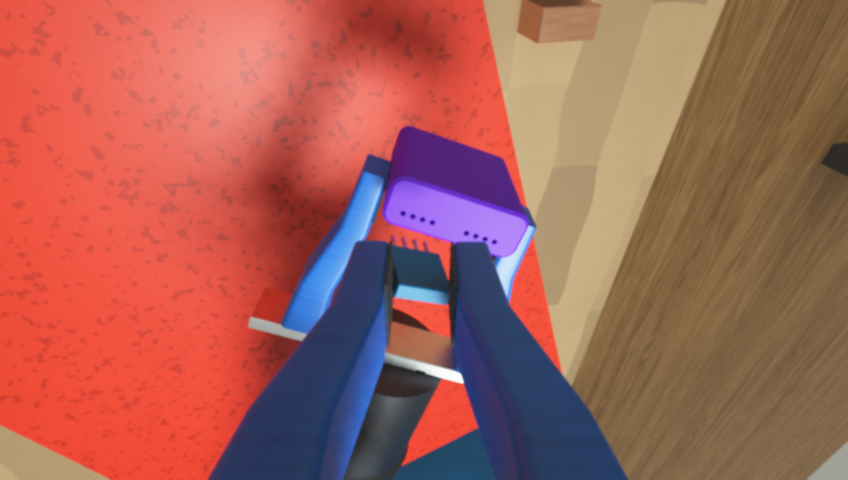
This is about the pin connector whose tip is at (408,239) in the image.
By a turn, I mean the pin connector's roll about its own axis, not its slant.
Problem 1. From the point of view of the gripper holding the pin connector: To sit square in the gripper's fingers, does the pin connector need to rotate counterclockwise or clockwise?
counterclockwise
